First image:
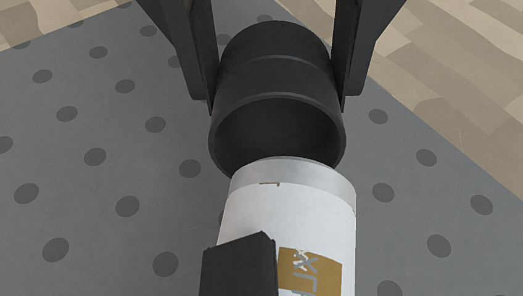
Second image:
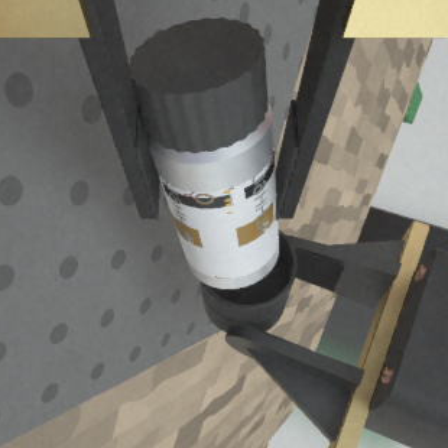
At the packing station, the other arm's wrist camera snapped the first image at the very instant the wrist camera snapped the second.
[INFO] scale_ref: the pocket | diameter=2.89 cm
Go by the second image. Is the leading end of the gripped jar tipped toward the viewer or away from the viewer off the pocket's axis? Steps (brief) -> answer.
Leading end at [233, 255]
50 mm back along its center line: [203, 98]
If it were straight, that would be at [234, 136]
The difference has a component of 42.5 px away from the viewer
At about 4.09 px/mm, that's 42.5 / 4.09 = 10.4 mm
Its rear end leans asin(10.4 / 50) = 12° that way, so its leading end points toward the viewer
Final answer: toward
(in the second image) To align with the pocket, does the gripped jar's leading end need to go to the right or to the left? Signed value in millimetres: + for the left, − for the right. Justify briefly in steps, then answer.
Leading end at [233, 255], pocket at [247, 261]
Gap along the axis ≈ 7.9 mm
Pushed straight in, it lands at [233, 266]
Its miss has a component of 13.7 px to the left
Scale that way ≈ 3.21 px/mm
Offset = 13.7 / 3.21 = 4.3 mm
Final answer: -4.3
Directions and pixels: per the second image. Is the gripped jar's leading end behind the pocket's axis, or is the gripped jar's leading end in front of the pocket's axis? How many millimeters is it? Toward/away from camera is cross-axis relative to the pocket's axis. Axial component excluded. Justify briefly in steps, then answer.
The second image: leading end at [233, 255], pocket at [247, 261]
The first image: leading end at [293, 184], pocket at [276, 148]
Let g be the gap along the axis, d the offset away from the second image's camera, and s the offset to the right in the second image
s ≈ -4.3 mm
In the second image it looks 1.5 mm out along the axis: 0.43 g + 0.9 d + 0.03 s = 1.5
In the first image it looks 7.9 mm out along the axis: 0.7 g + 0.25 d - 0.66 s = 7.9
Solving: g = 7.9 mm, d = -2.0 mm
Final answer: in front, 2.0 mm
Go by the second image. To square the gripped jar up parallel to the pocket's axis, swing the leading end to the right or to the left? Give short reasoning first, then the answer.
Leading end at [233, 255]
50 mm back along its center line: [203, 98]
If it were straight, that would be at [234, 136]
The difference has a component of 34.4 px to the left
At about 5.14 px/mm, that's 34.4 / 5.14 = 6.7 mm
Its rear end leans asin(6.7 / 50) = 8° that way, so its leading end points to the right
Final answer: left
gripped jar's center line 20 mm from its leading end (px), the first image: [282, 276]
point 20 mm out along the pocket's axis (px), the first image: [278, 222]
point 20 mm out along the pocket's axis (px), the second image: [249, 229]
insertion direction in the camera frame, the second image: [0.03, 0.35, 0.94]
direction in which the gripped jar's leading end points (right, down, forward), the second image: [0.15, 0.54, 0.83]
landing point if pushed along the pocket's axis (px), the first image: [291, 158]
